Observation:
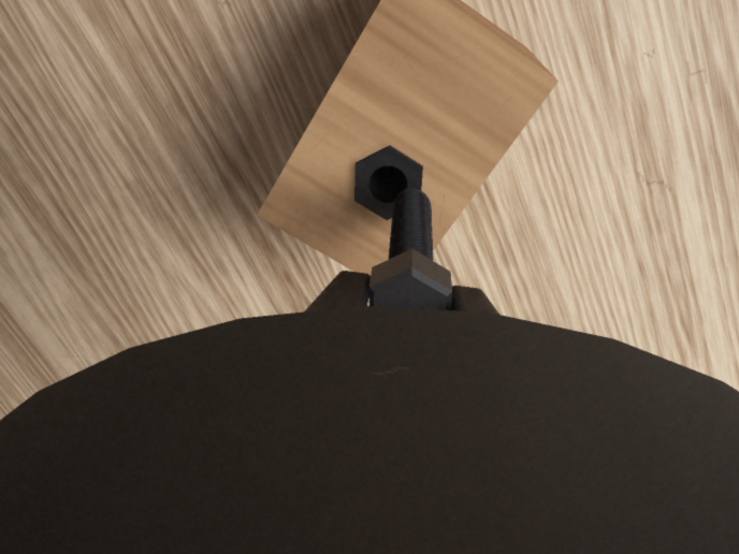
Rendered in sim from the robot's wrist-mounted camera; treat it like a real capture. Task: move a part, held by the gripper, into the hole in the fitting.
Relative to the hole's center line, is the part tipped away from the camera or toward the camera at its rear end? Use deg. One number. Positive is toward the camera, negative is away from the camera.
-1.0
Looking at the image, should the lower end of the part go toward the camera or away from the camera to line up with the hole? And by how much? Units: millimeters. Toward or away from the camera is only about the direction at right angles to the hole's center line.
2.7 mm toward
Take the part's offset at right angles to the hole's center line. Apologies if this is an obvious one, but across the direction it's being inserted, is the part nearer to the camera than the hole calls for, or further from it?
further
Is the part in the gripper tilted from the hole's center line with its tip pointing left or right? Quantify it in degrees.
0.3 degrees left
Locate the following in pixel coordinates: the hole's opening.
(388, 184)
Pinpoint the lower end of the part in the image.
(412, 205)
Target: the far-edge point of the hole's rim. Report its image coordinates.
(386, 202)
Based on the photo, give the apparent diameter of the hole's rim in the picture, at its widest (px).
39
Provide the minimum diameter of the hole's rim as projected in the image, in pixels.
37
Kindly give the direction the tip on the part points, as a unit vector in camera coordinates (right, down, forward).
[0.04, -0.49, 0.87]
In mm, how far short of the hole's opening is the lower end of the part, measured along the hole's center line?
4.2 mm
